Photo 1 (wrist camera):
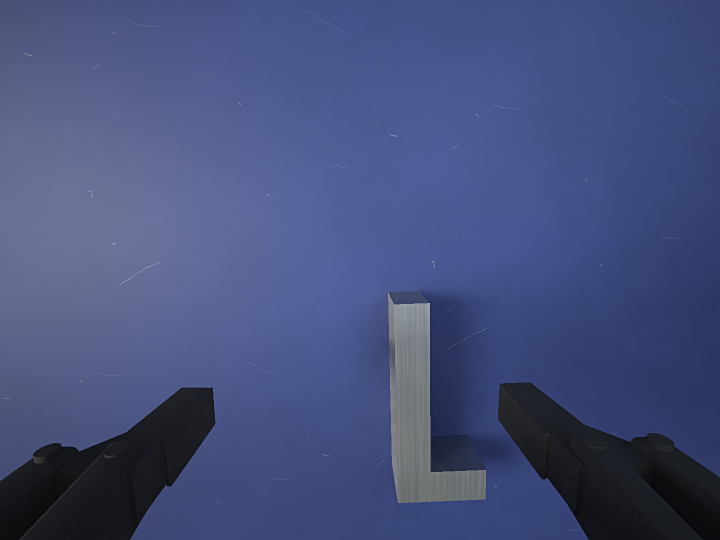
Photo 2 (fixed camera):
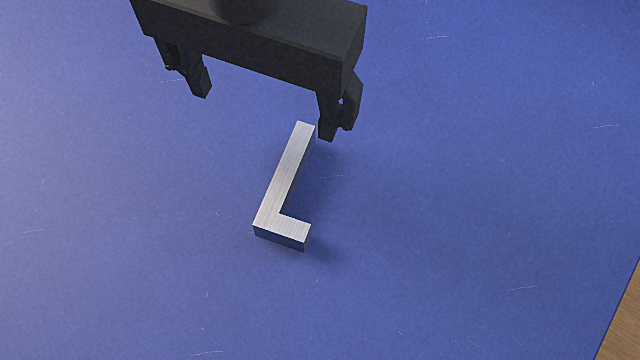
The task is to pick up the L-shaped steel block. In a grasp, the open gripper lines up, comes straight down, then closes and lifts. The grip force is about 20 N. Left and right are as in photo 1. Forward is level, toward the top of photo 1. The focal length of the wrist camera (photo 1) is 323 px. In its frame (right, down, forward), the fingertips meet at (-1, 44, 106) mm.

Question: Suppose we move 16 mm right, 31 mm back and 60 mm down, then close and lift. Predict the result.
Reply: It's held firmly, and lifts cleanly.
